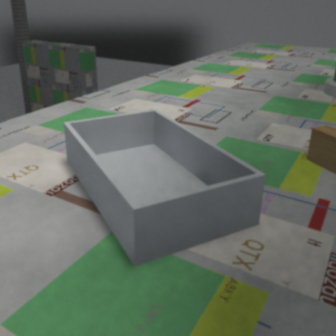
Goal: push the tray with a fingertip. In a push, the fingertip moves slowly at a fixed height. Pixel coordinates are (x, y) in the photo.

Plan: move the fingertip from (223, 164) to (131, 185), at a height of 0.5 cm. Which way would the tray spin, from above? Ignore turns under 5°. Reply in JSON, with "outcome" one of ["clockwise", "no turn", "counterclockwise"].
{"outcome": "no turn"}
